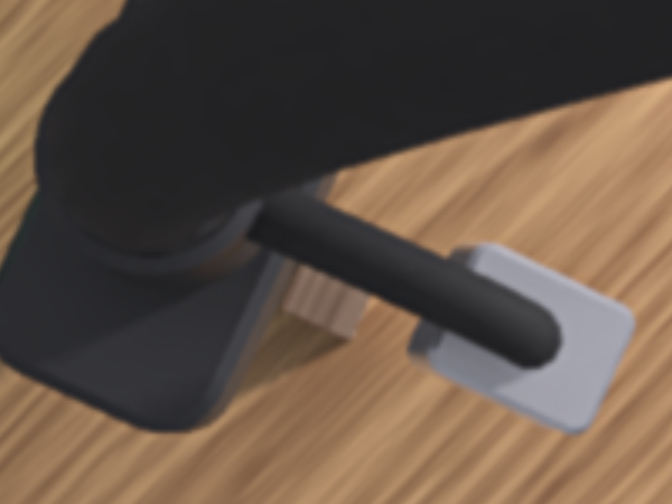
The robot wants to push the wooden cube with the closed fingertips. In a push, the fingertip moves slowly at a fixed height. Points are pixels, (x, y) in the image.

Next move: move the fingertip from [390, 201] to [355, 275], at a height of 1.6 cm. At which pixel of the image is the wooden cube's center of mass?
[332, 290]

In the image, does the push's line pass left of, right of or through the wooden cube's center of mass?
Right of it

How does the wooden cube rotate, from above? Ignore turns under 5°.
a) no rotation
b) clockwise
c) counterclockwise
b
